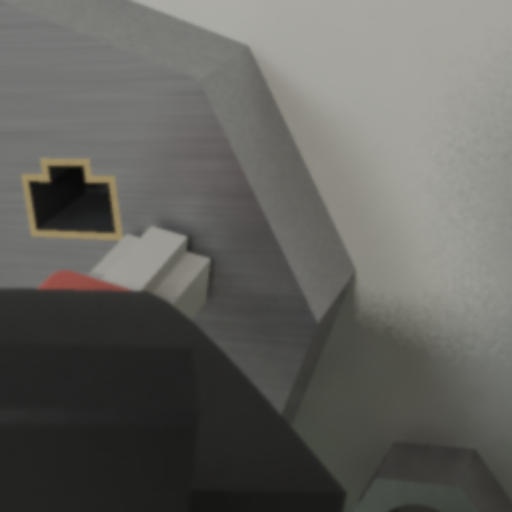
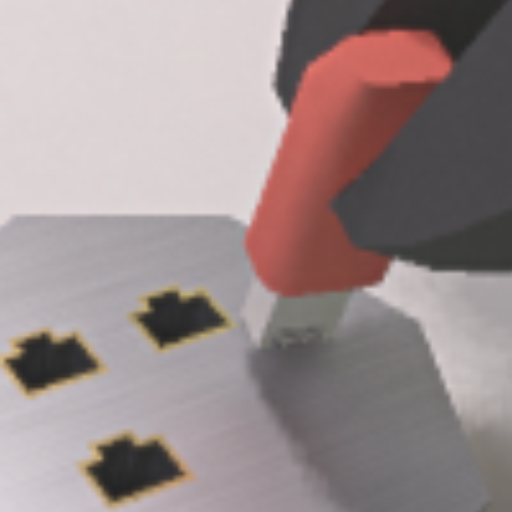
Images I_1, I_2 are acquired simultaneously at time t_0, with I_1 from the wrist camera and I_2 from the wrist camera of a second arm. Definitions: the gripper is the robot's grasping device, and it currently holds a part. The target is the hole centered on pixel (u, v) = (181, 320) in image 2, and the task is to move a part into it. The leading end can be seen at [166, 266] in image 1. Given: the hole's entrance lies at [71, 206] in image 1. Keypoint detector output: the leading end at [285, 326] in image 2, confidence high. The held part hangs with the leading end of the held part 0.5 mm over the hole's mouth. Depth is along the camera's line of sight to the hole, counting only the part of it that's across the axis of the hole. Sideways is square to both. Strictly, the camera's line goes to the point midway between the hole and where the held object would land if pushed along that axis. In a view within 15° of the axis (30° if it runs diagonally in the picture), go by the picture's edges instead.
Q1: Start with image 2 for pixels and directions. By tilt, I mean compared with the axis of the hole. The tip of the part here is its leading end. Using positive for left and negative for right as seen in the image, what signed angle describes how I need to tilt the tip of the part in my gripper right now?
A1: -3°

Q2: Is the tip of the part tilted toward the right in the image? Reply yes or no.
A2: no

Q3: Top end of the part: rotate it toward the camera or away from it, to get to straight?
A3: Away

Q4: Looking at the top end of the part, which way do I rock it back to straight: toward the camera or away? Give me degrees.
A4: Away from the camera, 5°

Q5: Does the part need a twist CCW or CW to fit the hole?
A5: It needs a 14° twist CCW.

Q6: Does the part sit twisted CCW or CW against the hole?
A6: It sits twisted 14° CW.

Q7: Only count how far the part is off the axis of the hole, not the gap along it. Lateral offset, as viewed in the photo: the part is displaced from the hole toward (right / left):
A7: Right

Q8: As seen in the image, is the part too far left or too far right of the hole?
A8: Too far right

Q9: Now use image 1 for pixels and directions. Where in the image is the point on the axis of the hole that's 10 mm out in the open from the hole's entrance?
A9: [35, 234]

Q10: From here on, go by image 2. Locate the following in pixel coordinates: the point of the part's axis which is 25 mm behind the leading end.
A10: [333, 211]

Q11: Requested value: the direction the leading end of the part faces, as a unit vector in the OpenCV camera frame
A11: [-0.07, 0.63, 0.77]

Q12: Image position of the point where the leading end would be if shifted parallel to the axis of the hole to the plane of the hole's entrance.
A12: [285, 329]

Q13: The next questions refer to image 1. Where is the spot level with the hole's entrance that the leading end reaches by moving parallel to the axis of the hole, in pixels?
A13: [168, 265]

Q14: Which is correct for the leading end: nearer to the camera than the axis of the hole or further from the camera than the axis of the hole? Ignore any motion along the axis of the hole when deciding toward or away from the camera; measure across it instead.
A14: nearer
